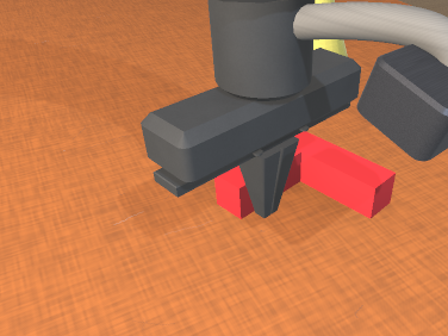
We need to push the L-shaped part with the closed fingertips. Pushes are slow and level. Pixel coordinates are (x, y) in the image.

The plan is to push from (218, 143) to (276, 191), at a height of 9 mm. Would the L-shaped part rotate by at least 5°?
Yes.
